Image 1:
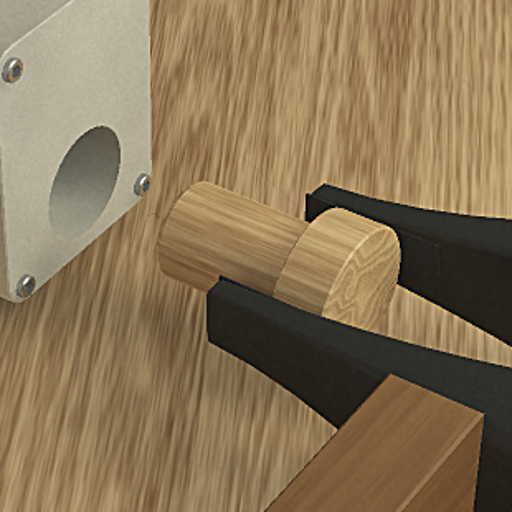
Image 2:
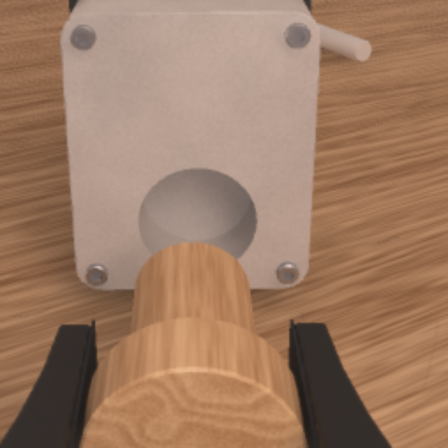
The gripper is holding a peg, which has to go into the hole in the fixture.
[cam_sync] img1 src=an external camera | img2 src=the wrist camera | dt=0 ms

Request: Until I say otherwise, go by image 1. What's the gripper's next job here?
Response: It's lined up and straight, so guide it straight in.
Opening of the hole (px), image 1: (85, 183)
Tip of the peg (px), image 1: (181, 226)
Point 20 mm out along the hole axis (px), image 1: (151, 211)
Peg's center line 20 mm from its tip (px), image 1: (251, 256)
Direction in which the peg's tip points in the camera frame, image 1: [-0.79, -0.36, 0.50]
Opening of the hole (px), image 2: (197, 222)
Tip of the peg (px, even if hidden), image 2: (192, 287)
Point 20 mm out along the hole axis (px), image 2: (198, 264)
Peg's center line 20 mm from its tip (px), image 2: (192, 345)
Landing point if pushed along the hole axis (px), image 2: (191, 220)
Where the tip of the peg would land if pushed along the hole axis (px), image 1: (81, 184)
